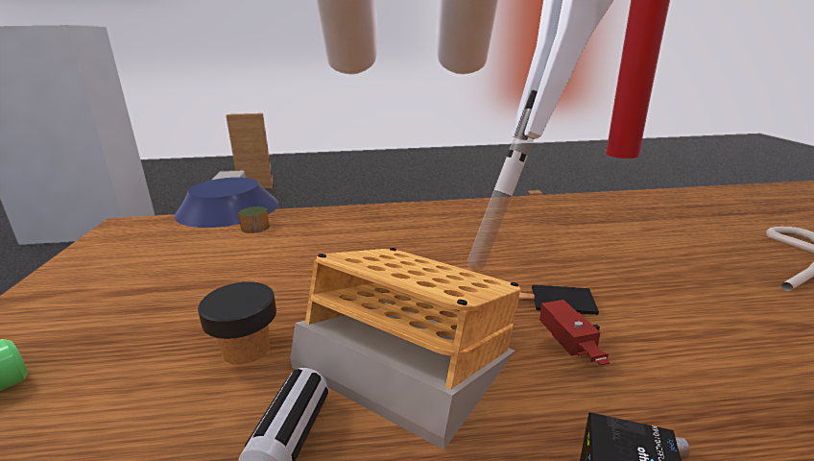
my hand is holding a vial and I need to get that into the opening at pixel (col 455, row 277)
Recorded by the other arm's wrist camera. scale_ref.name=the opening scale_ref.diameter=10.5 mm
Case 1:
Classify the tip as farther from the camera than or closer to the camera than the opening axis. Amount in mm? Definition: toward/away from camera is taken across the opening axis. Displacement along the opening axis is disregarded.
Unclear from this view: probably between 19.0 mm closer and 7.0 mm closer. A closer look or another angle would help.

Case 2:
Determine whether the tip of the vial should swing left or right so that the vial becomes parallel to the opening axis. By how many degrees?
10° right

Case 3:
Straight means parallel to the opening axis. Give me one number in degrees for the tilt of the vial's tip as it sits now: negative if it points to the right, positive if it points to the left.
+10°

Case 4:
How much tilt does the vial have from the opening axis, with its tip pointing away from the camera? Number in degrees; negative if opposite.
-2
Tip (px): (473, 270)
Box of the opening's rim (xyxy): [445, 275, 464, 280]
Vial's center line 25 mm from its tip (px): (490, 225)
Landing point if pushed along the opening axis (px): (470, 286)
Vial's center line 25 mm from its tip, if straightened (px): (482, 223)
